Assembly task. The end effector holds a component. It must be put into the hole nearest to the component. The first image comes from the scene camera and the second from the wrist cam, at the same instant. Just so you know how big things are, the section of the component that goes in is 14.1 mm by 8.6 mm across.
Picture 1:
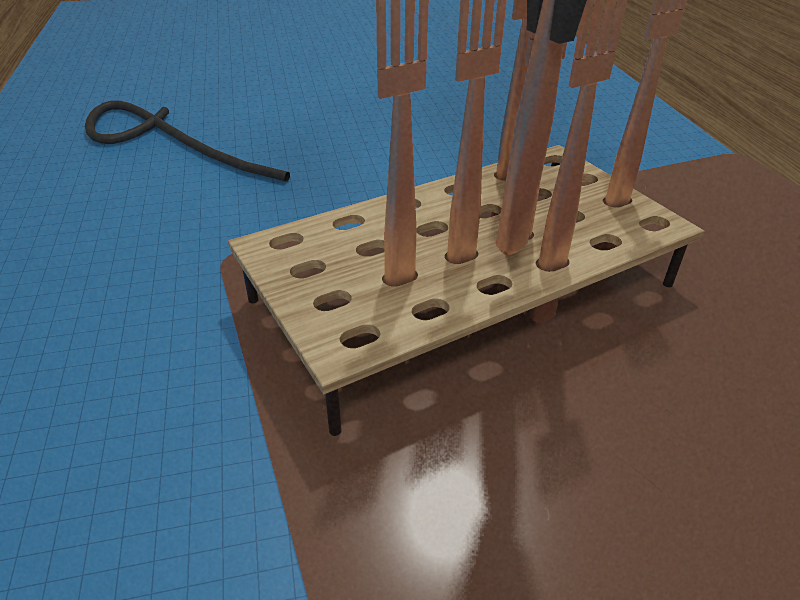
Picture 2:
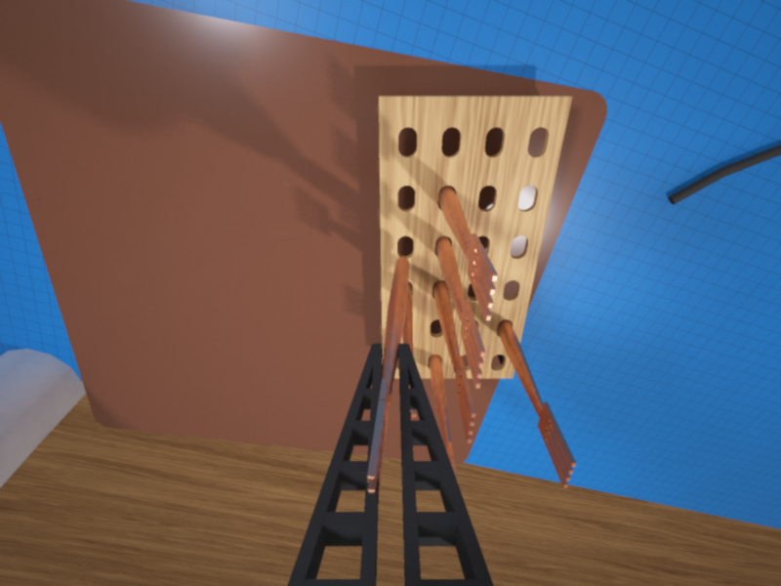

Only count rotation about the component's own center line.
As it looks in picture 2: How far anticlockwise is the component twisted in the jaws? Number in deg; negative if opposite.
0

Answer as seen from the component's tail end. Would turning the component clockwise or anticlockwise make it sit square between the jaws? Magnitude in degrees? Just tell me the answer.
0 degrees
